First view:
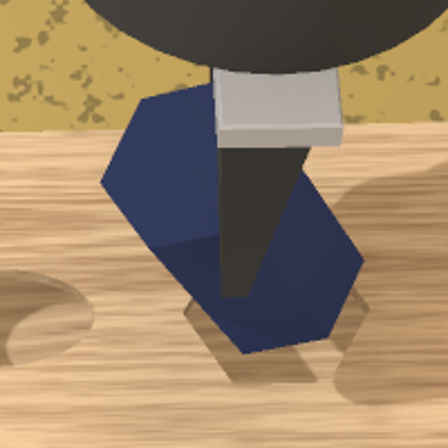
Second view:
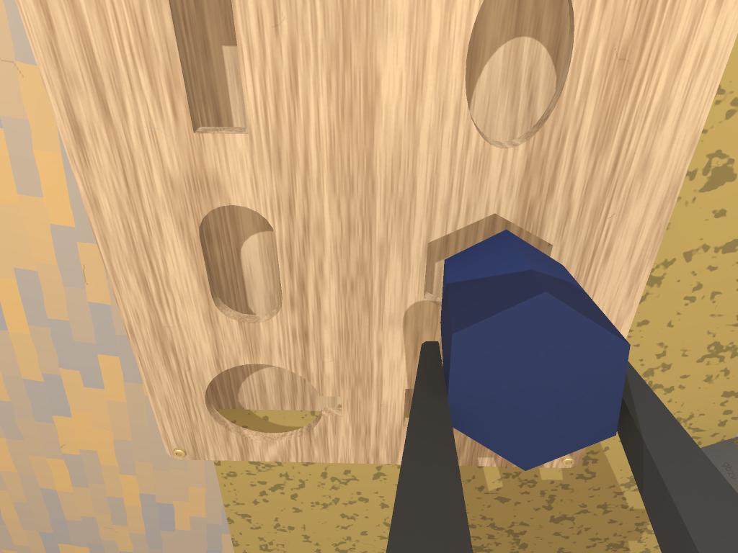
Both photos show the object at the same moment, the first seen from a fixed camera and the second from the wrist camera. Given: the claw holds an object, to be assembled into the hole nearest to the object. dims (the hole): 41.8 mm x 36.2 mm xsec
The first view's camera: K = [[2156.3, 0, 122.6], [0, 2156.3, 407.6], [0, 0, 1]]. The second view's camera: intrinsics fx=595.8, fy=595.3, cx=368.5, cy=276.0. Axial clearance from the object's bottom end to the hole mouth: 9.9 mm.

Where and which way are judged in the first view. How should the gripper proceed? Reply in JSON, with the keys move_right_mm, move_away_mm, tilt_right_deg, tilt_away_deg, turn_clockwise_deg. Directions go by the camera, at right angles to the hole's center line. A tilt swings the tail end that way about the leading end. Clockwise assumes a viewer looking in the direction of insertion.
{"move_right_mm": 0.2, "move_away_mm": -2.9, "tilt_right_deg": 20, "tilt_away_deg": 9, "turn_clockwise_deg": 0}
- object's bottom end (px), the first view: (280, 277)
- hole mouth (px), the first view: (276, 310)
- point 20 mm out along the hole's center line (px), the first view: (282, 265)
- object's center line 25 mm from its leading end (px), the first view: (244, 231)
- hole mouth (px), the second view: (485, 272)
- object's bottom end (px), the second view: (500, 294)
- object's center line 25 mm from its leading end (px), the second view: (512, 325)
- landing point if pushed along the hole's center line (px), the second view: (495, 273)
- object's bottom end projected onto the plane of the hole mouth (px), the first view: (277, 299)
